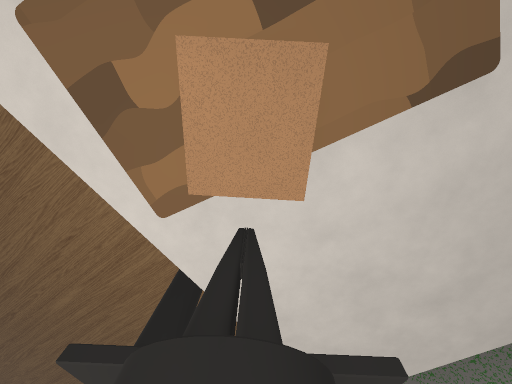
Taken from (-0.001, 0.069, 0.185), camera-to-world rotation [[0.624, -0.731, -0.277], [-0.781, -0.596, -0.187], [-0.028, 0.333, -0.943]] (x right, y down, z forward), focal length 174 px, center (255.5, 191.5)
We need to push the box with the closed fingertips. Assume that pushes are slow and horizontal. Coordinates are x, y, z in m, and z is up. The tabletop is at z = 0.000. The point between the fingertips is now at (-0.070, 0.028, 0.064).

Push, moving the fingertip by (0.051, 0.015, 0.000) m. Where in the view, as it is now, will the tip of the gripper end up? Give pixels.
(273, 175)

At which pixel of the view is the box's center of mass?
(251, 129)

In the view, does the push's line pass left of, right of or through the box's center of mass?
Right of it

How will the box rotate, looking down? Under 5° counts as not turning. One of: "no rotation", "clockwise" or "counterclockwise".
counterclockwise
